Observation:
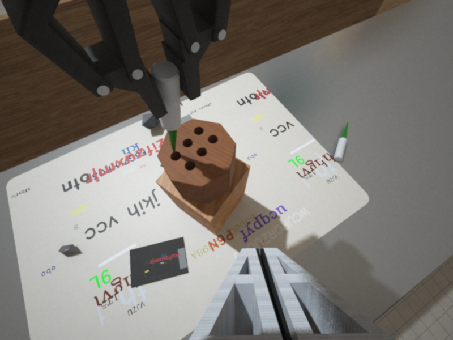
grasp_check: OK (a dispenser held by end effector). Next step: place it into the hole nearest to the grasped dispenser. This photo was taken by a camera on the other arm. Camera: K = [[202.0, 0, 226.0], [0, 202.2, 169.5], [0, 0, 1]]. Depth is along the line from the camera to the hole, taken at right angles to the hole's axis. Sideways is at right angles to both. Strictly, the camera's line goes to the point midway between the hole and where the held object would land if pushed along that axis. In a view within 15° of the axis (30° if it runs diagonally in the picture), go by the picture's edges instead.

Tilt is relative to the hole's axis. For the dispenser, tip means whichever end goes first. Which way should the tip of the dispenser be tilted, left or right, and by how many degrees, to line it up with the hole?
Right, 8.6 degrees
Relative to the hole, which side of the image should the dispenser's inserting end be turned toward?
Right
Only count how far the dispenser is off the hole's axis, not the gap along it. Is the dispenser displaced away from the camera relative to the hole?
Yes
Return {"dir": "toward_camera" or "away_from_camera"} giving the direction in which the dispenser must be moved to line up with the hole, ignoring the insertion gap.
{"dir": "toward_camera"}
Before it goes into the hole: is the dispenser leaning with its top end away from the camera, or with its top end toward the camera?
toward
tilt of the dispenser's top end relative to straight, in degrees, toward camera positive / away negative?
+7.6°
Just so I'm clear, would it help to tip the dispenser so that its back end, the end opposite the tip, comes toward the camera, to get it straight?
No
